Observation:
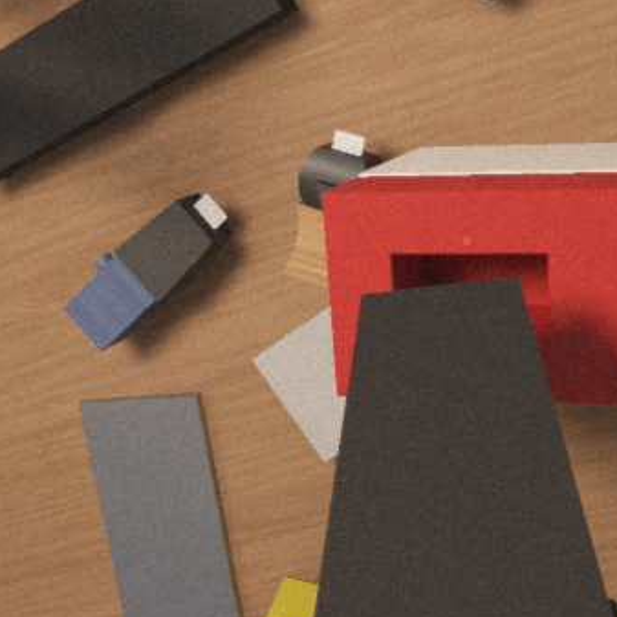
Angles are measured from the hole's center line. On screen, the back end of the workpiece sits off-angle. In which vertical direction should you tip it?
Up
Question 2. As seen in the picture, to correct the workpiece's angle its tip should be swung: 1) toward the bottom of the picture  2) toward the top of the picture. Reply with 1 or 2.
1
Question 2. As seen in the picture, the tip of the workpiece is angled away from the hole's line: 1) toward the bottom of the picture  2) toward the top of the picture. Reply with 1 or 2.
2
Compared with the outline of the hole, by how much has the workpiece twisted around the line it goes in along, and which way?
Anticlockwise, 3°.
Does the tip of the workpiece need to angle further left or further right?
Further right
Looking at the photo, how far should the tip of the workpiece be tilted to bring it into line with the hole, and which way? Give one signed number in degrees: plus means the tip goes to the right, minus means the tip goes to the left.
15°
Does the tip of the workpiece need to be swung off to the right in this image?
Yes.
